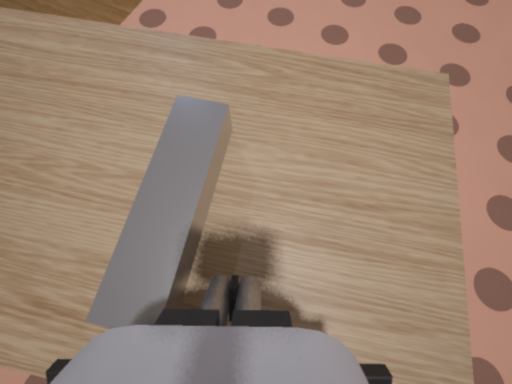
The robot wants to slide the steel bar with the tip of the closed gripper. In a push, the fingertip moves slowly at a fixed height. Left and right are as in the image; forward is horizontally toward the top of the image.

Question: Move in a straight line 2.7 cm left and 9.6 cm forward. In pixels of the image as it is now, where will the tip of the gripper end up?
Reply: (201, 146)

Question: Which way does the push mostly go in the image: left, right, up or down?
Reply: up

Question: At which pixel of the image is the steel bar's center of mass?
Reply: (175, 203)

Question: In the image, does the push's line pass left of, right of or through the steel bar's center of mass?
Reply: Right of it

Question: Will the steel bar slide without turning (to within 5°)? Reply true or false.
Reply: false

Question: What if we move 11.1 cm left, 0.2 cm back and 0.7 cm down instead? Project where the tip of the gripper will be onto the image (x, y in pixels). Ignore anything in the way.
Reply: (54, 292)

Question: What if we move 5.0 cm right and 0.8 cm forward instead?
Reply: (319, 275)
